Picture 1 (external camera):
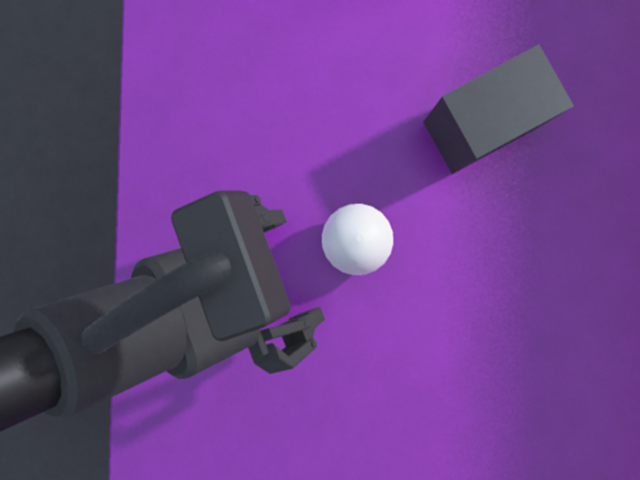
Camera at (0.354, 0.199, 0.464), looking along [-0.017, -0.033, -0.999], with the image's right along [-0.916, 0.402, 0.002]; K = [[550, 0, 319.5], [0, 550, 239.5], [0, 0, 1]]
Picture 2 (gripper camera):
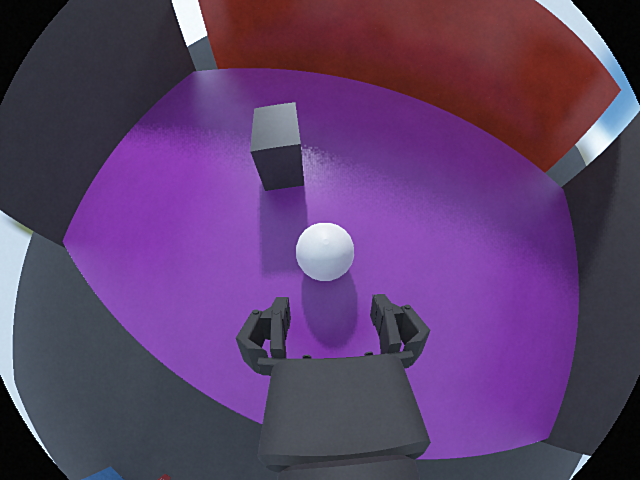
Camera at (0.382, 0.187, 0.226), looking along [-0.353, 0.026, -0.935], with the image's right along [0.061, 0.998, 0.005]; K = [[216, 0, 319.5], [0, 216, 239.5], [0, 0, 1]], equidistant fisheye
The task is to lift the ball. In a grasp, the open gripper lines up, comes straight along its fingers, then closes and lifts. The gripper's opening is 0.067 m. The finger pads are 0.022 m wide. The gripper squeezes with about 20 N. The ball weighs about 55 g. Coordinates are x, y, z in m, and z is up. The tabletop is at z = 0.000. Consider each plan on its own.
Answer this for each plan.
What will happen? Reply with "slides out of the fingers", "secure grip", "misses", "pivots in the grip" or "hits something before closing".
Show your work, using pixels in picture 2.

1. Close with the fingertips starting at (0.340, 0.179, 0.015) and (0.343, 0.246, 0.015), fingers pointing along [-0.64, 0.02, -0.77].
Open fingertips: (309, 276) and (375, 274)
Their height above the table: 0.015 m
Way in: a finger hits the ball at (308, 273).
Answer: hits something before closing

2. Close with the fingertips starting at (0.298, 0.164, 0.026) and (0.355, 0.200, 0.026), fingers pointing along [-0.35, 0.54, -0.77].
Open fingertips: (291, 233) and (331, 288)
Their height above the table: 0.026 m
Way in: clear.
The fingers overlap it by 0.019 m from their tips.
Width at the pads: 0.051 m
Once gripped, the pads press on it about 20° from head-on.
Weight: about 55 g
Center of mass: (325, 251)
The pads can hold that.
Answer: secure grip

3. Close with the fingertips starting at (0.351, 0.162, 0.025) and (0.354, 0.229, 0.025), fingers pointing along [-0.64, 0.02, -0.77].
Open fingertips: (291, 286) and (361, 285)
Their height above the table: 0.025 m
Way in: clear.
The fingers overlap it by 0.003 m from their tips.
They meet a corner or a slope.
That's too steep for friction to hold.
Answer: slides out of the fingers

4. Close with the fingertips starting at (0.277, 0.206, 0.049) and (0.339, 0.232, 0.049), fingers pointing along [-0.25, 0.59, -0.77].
Open fingertips: (332, 201) and (368, 263)
Their height above the table: 0.049 m
Way in: clear.
The fingers overlap it by 0.017 m from their tips.
They meet a corner or a slope.
That's too steep for friction to hold.
Answer: slides out of the fingers

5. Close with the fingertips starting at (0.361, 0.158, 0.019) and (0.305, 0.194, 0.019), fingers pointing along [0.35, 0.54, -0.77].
Open fingertips: (287, 297) and (321, 240)
Their height above the table: 0.019 m
Way in: a finger hits the ball at (314, 226).
Answer: hits something before closing

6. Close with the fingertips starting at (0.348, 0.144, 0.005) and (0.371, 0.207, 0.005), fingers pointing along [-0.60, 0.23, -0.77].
Open fingertips: (276, 286) and (338, 306)
Their height above the table: 0.005 m
Way in: a finger hits the table at (273, 295).
Answer: hits something before closing
